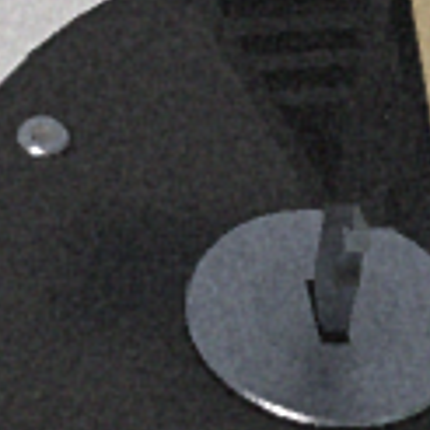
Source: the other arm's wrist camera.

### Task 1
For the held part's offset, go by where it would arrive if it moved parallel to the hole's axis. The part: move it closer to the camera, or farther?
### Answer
Farther
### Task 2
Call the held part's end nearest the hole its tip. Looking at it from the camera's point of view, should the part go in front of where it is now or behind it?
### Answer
behind
